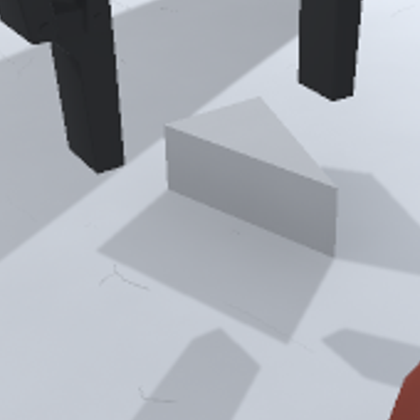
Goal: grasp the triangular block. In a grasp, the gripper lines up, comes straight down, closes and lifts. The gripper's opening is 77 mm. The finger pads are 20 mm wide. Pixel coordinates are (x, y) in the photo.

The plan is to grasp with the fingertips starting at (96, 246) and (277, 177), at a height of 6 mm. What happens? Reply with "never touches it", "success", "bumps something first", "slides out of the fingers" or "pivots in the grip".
bumps something first
